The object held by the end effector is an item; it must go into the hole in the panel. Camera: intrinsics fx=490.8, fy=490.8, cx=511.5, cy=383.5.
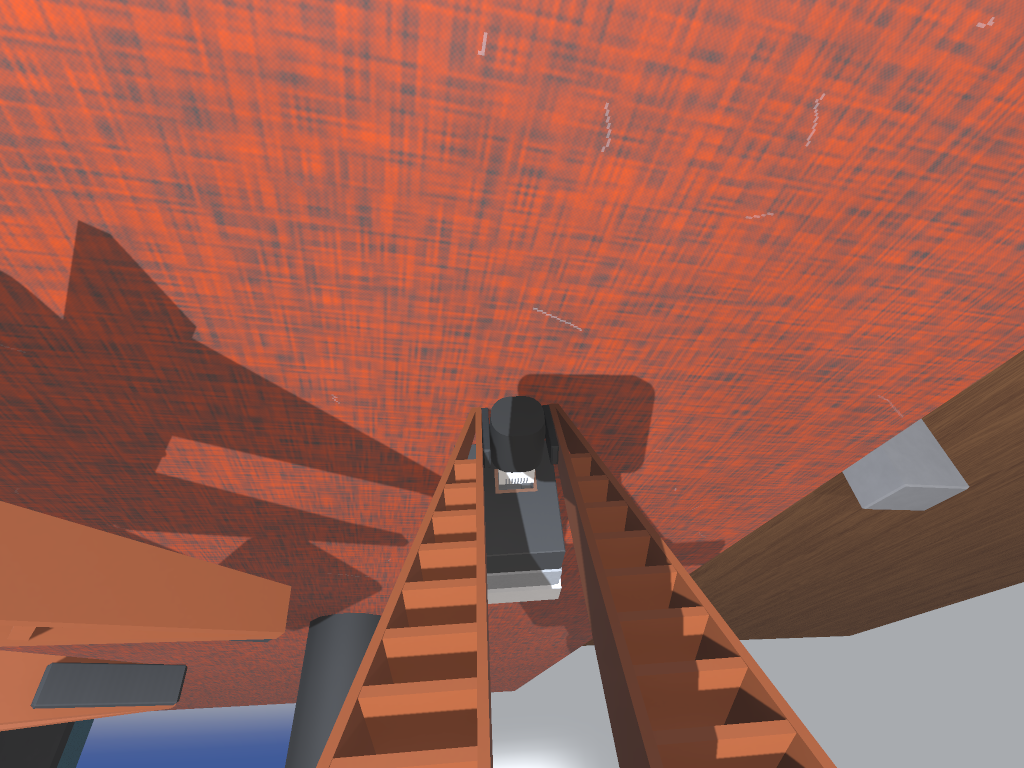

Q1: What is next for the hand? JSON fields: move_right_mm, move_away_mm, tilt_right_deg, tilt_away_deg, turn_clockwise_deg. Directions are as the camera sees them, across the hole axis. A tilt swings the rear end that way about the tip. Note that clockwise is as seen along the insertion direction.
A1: {"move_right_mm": 0.0, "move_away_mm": 0.0, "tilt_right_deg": 0, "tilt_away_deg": 0, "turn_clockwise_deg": 0}
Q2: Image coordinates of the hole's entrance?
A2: (515, 480)
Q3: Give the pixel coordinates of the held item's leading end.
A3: (515, 475)
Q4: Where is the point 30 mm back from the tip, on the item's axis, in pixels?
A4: (517, 425)
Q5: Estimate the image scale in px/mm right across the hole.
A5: 2.9
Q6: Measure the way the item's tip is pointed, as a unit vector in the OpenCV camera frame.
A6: [-0.01, 0.62, 0.78]
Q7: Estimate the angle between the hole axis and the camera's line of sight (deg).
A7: 27.2°
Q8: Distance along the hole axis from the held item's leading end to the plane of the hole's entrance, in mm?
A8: 3.6 mm
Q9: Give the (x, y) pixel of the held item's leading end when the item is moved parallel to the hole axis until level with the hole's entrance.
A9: (515, 480)
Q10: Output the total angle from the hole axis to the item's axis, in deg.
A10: 0.1°
